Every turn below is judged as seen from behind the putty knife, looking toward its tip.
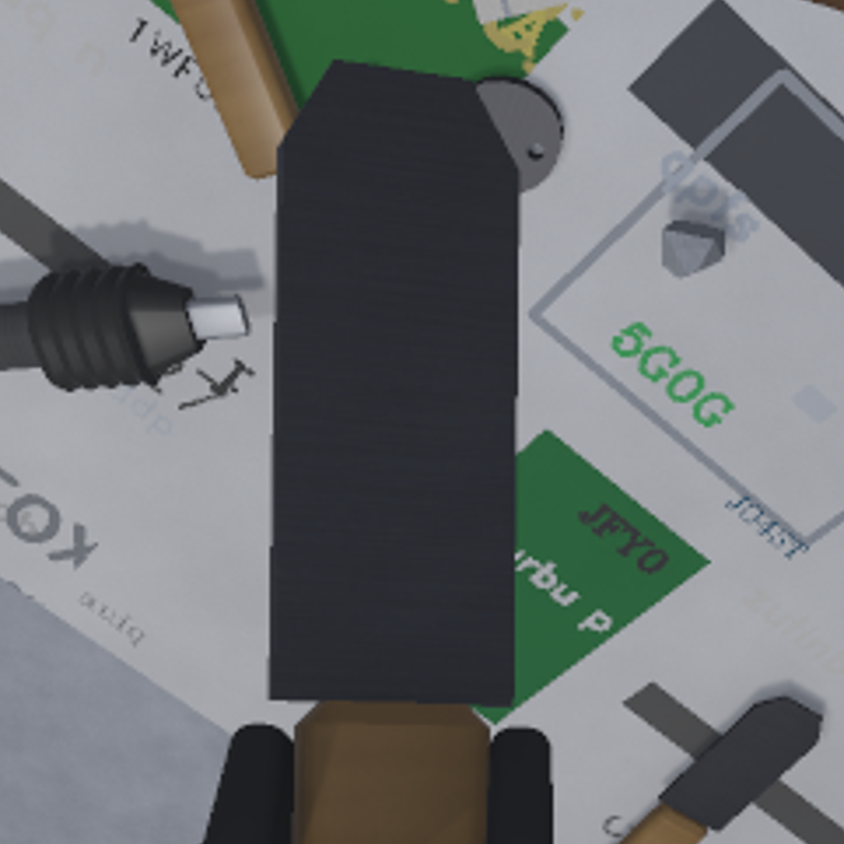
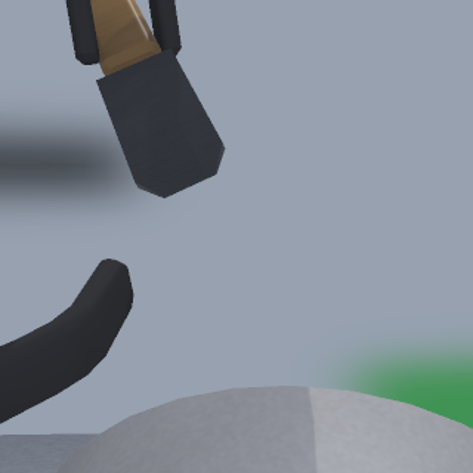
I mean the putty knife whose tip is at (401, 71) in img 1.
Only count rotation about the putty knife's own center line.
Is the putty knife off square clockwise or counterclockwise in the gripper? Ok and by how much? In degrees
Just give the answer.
Clockwise, 22°

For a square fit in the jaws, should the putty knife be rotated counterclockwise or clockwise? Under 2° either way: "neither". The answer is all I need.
Counterclockwise
